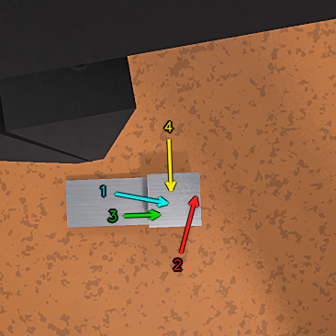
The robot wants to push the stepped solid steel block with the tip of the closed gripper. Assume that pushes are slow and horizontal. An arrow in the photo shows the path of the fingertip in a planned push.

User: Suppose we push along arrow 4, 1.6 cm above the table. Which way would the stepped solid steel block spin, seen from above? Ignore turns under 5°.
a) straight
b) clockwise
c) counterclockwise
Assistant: b
